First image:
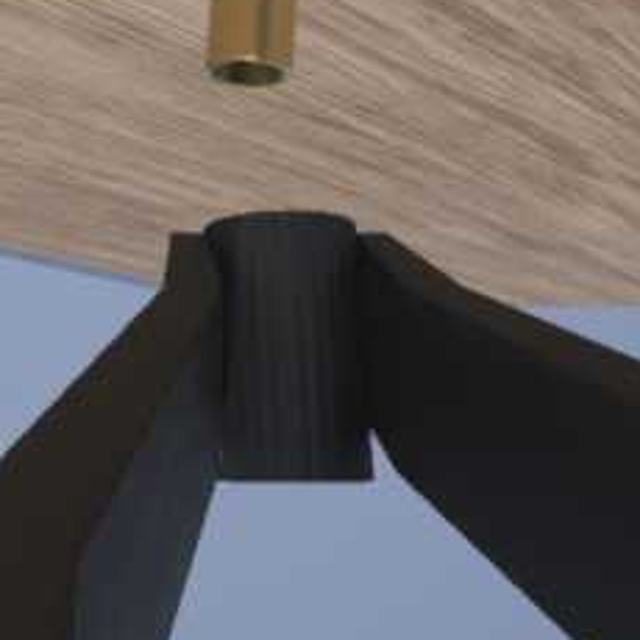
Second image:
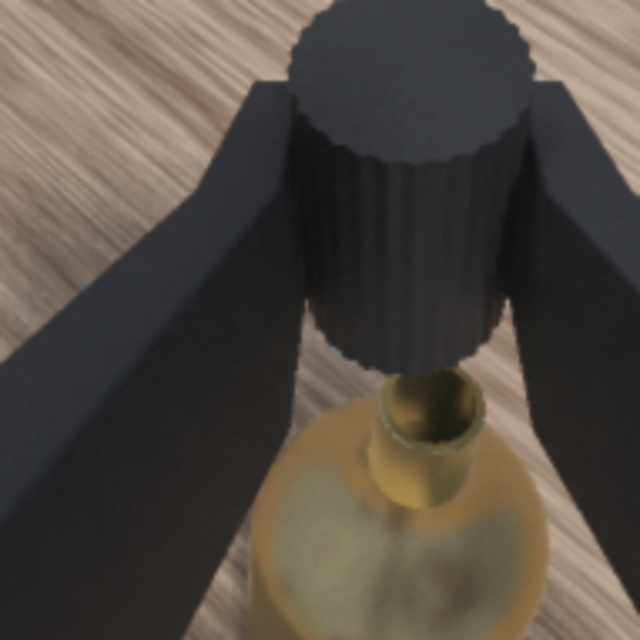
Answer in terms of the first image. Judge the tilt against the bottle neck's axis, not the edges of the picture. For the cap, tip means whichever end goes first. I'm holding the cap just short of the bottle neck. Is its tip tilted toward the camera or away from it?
Away from the camera.
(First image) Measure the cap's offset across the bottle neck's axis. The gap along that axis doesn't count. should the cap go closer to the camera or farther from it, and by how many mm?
closer to the camera, 0.9 mm
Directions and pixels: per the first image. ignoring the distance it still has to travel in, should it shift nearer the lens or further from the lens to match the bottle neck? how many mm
nearer the lens, 0.9 mm
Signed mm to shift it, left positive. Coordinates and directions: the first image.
4.7 mm
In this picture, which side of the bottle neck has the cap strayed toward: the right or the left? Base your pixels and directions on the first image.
It has strayed toward the right.
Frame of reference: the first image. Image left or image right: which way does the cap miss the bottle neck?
Image right
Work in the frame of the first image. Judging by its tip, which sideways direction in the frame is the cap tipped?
Left
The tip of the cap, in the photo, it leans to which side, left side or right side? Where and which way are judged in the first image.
left
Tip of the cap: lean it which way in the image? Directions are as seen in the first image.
Right
